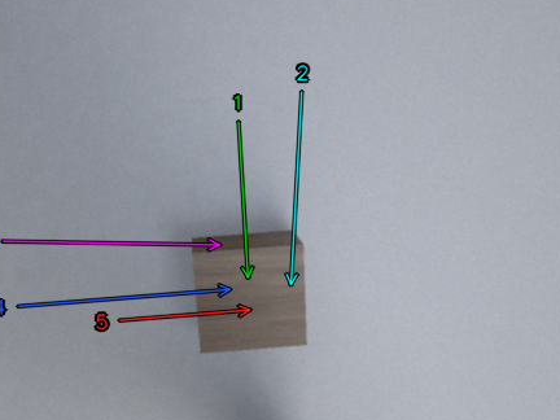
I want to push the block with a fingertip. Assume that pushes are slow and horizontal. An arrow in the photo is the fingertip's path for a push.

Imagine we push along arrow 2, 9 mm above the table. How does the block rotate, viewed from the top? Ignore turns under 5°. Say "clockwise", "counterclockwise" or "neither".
clockwise
